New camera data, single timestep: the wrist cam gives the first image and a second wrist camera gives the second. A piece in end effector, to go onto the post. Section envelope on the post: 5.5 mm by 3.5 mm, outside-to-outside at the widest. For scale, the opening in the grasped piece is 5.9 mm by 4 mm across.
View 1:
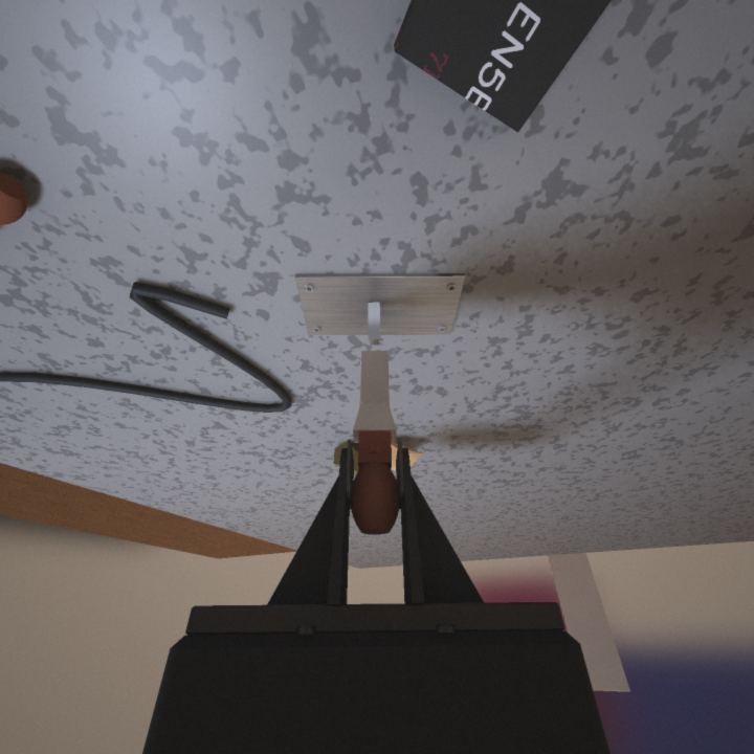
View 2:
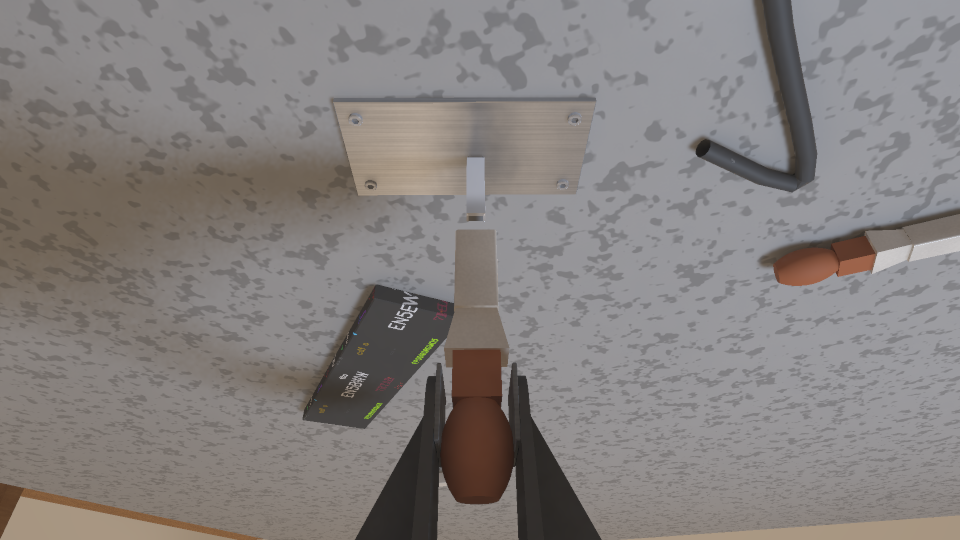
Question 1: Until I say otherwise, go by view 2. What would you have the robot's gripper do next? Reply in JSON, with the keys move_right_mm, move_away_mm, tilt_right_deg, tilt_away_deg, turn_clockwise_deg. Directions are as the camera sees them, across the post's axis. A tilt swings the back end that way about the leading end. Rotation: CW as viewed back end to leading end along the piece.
{"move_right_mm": 0.0, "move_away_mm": 0.0, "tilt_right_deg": 0, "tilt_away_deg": 0, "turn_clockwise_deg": 0}
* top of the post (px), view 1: (374, 343)
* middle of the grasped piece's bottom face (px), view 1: (374, 357)
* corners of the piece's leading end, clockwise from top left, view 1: (360, 350), (387, 350), (387, 363), (361, 363)
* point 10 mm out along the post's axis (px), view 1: (374, 361)
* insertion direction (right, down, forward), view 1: [-0.01, -0.81, 0.58]
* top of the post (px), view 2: (475, 218)
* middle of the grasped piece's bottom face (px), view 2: (476, 239)
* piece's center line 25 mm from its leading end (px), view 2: (476, 315)
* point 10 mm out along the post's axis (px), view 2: (476, 245)
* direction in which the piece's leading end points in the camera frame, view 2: [-0.01, -0.81, 0.58]
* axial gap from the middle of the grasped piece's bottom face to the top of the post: 7.7 mm
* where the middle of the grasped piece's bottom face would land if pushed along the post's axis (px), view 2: (475, 218)
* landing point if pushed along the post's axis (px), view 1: (374, 343)
